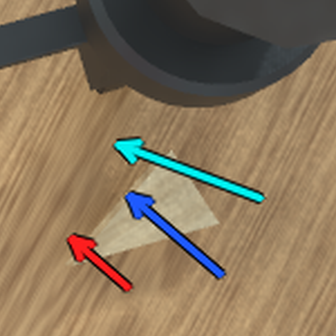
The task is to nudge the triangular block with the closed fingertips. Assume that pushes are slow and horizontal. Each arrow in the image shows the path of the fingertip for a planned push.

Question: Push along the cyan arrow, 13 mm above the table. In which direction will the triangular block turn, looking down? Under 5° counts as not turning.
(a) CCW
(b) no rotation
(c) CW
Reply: a
